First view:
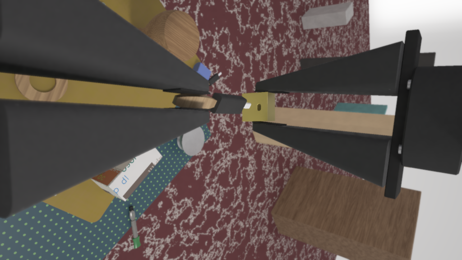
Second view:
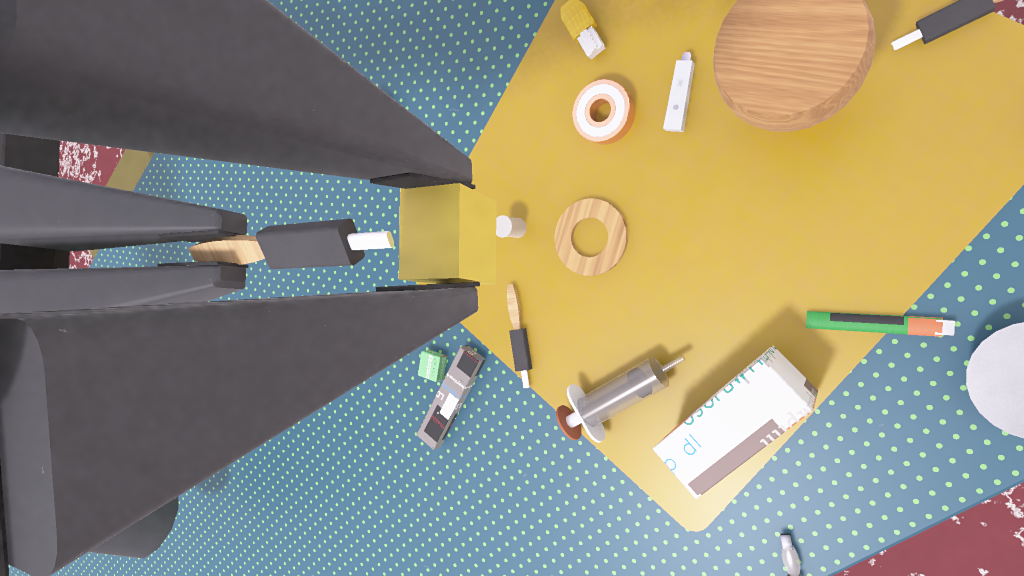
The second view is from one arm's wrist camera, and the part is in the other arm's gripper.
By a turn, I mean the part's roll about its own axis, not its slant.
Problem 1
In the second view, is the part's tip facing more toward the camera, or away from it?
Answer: toward
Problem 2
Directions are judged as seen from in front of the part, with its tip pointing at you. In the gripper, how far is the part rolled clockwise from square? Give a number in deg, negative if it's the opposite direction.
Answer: -32
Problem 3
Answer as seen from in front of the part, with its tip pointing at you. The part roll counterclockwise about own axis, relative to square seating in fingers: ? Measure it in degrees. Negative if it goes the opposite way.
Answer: 32
